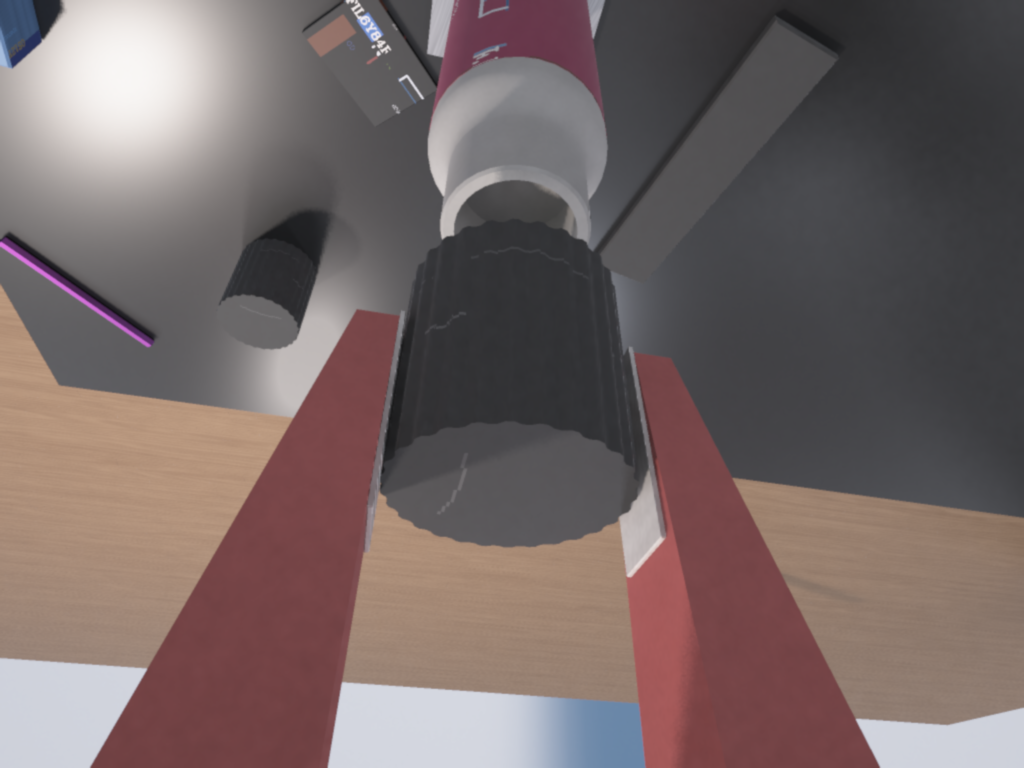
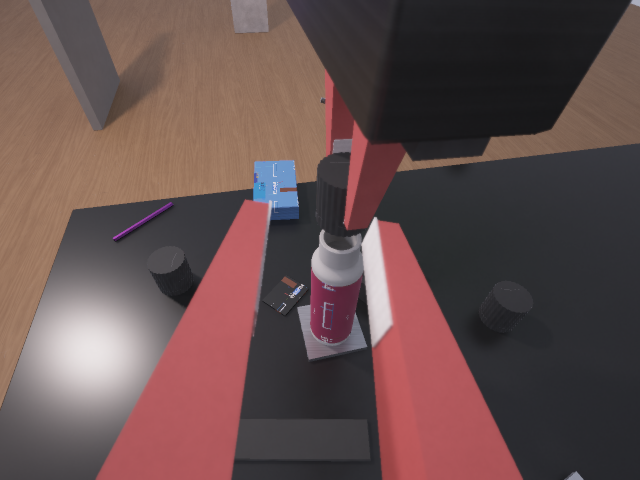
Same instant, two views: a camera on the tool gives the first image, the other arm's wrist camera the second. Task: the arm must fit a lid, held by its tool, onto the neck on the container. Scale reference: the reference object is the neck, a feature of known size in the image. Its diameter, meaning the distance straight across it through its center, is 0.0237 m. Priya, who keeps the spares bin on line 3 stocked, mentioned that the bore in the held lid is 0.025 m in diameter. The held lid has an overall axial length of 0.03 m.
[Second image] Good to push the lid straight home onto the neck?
Yes. It's lined up and straight, so push it straight on.
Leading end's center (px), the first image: [513, 302]
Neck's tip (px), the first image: [515, 234]
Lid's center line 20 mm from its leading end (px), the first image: [510, 418]
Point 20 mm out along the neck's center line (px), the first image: [513, 326]
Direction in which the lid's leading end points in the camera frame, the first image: [0.02, -0.79, 0.62]
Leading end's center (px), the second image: [342, 217]
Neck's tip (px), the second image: [340, 237]
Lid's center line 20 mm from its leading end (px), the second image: [346, 187]
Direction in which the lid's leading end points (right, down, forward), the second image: [-0.03, 0.67, 0.74]
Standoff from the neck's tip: 15.3 mm
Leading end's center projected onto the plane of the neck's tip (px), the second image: [340, 237]
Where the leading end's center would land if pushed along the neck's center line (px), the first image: [514, 234]
